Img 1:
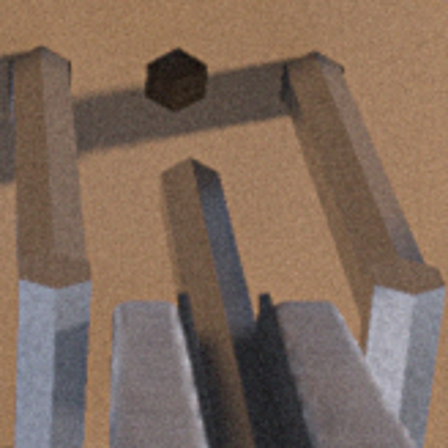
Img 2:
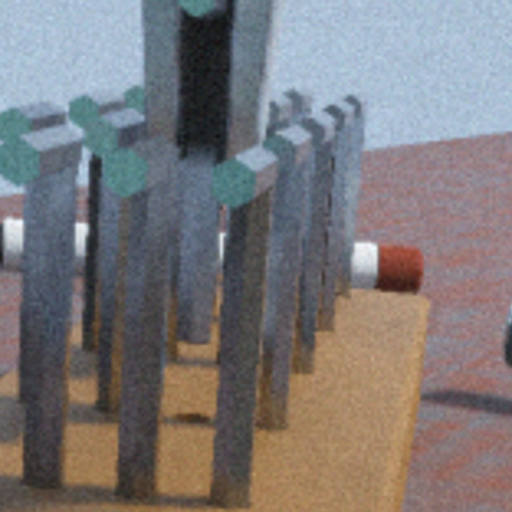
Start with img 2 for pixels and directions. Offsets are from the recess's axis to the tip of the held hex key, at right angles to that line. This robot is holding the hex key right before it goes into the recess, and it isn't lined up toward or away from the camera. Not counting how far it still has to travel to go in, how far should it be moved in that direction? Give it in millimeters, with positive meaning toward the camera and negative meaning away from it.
-3.8 mm
